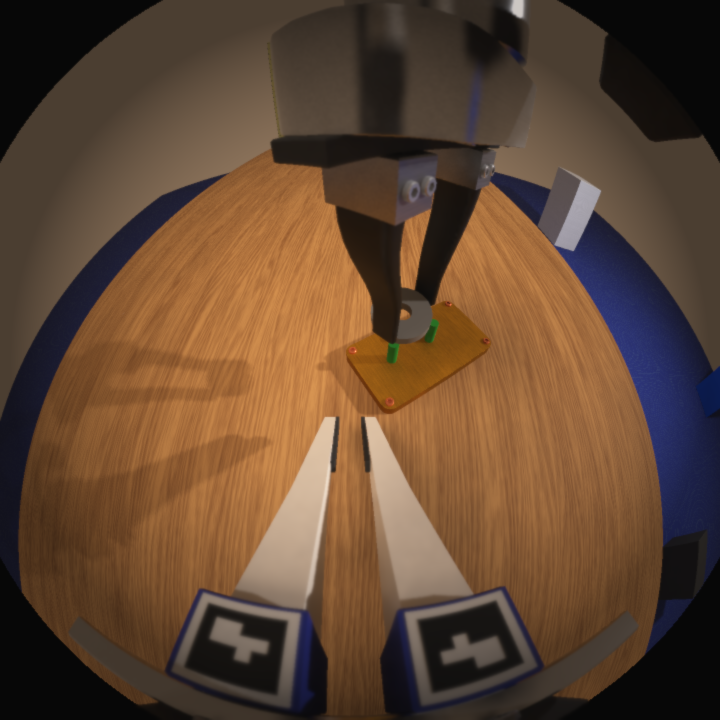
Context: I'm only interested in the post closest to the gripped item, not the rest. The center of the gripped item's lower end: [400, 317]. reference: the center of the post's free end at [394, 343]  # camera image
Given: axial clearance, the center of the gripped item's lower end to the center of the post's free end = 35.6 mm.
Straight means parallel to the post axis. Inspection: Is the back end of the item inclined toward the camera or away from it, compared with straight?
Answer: The back end is inclined 11.1° toward the camera.

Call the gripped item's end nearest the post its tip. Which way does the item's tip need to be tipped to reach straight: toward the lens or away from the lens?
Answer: Toward the lens, by 11.1°.

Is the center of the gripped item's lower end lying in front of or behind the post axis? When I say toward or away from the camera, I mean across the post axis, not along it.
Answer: In front
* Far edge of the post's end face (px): [394, 339]
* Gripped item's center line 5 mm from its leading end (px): [401, 312]
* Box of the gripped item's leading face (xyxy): [371, 293, 430, 344]
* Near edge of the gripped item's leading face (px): [396, 343]
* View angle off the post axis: 37.6°
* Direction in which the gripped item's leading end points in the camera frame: [0.05, 0.38, 0.92]
